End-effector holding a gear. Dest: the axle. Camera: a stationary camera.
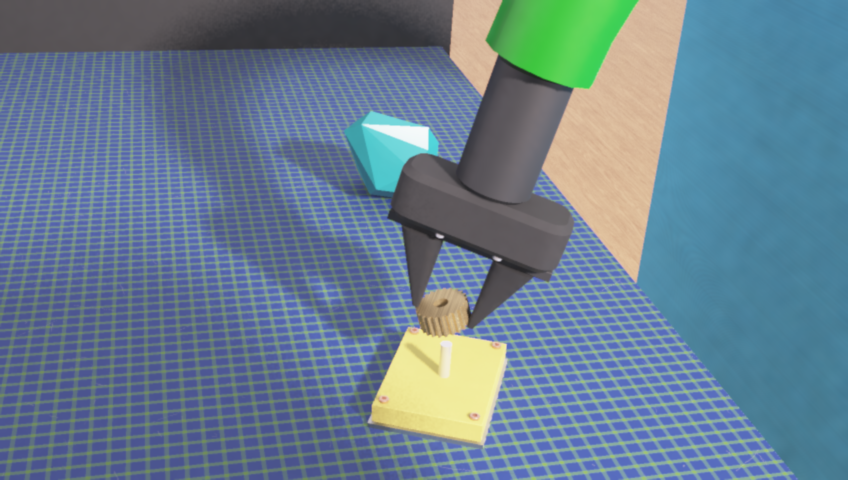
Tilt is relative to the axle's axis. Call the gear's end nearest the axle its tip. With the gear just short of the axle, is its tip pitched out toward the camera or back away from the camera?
Back away from the camera
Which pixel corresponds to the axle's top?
(446, 343)
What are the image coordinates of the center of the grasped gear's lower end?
(446, 321)
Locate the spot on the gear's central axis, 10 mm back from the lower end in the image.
(442, 308)
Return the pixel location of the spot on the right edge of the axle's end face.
(451, 344)
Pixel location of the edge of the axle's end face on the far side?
(446, 340)
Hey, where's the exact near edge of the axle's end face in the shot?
(446, 347)
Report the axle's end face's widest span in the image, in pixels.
11 px
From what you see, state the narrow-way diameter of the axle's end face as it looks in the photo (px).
6 px
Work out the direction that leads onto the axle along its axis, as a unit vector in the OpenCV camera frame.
[-0.06, 0.88, 0.46]
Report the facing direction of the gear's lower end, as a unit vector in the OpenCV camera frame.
[0.23, 0.85, 0.48]
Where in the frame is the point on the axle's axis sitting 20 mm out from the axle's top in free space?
(448, 315)
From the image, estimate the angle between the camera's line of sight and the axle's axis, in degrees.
57 degrees
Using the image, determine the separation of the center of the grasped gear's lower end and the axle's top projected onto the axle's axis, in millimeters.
15.4 mm
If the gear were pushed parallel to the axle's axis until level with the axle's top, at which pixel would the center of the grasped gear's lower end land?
(444, 343)
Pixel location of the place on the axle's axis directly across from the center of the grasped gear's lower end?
(448, 322)
